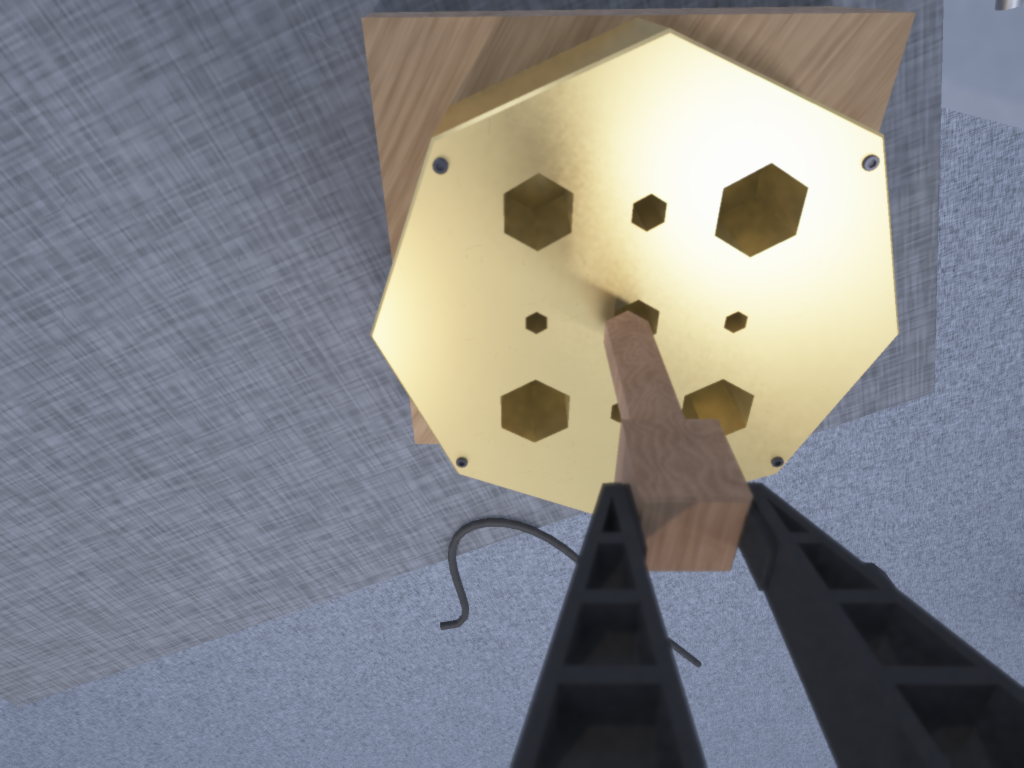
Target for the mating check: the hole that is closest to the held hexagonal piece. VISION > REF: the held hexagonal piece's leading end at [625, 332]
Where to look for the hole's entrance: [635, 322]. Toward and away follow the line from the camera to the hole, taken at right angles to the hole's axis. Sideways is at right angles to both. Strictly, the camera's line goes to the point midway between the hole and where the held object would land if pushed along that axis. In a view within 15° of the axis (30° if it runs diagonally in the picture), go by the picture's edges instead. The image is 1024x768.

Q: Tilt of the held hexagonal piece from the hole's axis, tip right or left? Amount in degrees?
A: 0°
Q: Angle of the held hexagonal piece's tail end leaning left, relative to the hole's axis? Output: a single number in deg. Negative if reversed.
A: 0
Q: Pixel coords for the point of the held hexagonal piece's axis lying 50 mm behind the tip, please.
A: [649, 409]
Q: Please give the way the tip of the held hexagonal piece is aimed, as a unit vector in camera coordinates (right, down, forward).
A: [0.01, -0.56, 0.83]
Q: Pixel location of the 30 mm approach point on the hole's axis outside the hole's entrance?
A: [649, 362]
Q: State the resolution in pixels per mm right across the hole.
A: 2.6
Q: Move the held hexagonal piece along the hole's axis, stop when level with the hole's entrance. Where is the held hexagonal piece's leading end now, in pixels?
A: [622, 321]
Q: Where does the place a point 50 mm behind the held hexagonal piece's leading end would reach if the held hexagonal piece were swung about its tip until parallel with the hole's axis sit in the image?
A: [649, 409]
